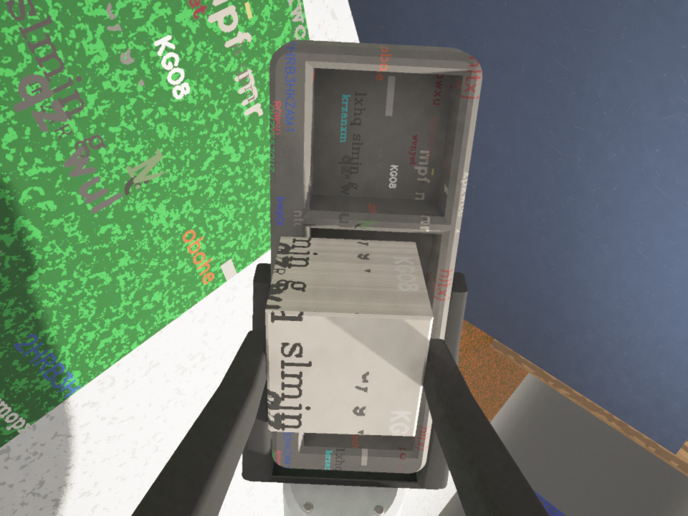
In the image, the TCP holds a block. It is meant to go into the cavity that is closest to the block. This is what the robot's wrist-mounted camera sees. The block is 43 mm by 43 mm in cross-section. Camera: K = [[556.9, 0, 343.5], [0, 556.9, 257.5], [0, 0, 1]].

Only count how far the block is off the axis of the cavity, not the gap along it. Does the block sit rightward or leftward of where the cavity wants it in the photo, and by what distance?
Leftward, 9 mm
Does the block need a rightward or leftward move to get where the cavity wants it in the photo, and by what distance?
Rightward, 9 mm
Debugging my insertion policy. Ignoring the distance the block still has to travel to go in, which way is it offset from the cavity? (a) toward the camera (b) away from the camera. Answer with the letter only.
a
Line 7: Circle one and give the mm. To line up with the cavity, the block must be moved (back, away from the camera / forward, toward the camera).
Back, away from the camera, 2 mm
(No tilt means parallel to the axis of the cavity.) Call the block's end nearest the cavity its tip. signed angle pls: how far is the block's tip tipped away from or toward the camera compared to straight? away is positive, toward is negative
-4.7°
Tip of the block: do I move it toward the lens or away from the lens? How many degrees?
Away from the lens, 4.7°
